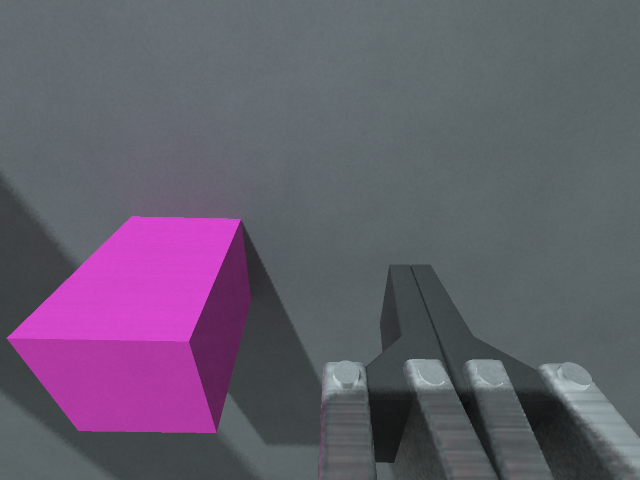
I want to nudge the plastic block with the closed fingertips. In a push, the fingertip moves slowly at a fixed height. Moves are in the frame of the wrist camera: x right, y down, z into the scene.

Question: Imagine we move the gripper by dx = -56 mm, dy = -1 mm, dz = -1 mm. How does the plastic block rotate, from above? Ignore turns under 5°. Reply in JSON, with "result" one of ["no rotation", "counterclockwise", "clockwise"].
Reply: {"result": "no rotation"}
